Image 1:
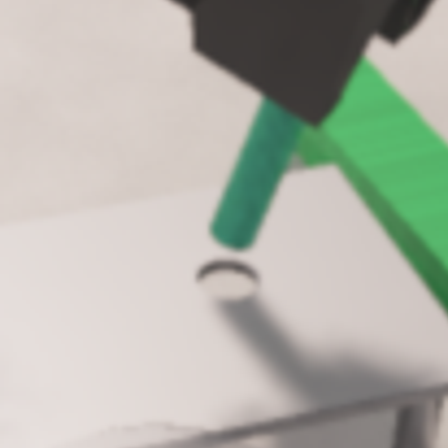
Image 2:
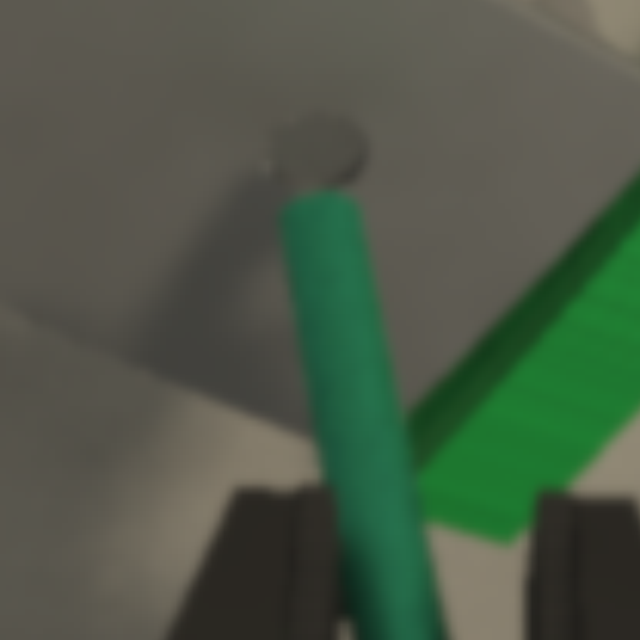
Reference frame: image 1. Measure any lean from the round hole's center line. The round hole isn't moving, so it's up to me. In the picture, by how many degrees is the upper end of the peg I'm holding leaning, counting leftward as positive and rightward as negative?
-15°
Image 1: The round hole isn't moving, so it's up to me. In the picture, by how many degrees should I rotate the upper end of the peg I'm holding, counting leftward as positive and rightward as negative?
15°
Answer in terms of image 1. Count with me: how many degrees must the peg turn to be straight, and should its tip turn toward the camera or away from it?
4 degrees, toward the camera.
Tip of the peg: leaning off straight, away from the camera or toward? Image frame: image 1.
Away
